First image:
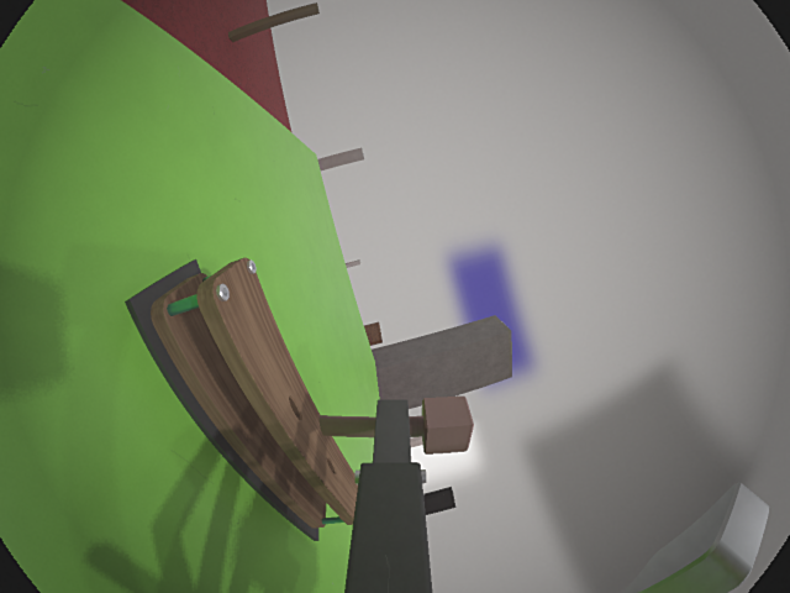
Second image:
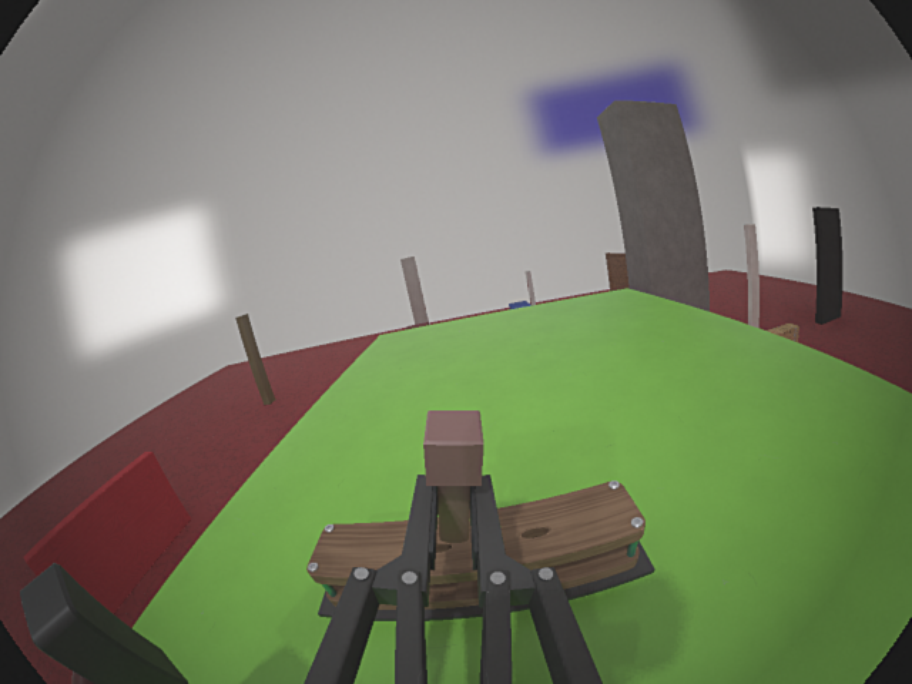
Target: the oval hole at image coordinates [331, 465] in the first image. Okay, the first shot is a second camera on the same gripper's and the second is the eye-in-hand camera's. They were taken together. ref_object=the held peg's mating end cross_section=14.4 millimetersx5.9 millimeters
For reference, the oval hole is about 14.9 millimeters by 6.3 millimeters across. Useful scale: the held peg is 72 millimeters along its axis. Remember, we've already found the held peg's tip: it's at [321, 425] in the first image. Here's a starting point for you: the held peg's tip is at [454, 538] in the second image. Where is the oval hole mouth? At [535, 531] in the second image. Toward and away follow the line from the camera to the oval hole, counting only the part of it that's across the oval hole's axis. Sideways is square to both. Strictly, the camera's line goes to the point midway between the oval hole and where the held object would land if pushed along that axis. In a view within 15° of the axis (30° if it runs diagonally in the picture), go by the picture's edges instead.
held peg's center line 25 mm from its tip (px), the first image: [372, 427]
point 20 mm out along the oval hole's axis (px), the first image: [363, 460]
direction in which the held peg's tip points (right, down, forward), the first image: [-1.00, 0.02, 0.01]
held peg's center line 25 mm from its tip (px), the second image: [454, 507]
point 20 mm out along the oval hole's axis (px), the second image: [532, 505]
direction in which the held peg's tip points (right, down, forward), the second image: [0.00, 0.93, 0.37]
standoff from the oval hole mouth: 10 mm
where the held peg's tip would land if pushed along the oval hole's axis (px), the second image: [458, 550]
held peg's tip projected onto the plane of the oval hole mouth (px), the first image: [303, 428]
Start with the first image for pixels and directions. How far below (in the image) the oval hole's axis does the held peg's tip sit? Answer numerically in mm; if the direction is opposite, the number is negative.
-23
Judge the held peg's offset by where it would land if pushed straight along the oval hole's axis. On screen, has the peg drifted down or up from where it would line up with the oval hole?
Up
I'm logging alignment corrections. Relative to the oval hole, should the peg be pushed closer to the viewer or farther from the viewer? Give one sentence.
It should be pushed farther from the viewer.
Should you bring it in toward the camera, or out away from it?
Out away from it
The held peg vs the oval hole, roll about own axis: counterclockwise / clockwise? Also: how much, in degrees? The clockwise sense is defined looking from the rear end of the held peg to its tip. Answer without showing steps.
0.5 degrees clockwise
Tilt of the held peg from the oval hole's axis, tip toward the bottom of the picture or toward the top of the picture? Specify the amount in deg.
13.0 degrees up
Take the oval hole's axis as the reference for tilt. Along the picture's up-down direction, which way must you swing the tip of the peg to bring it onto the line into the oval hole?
Downward
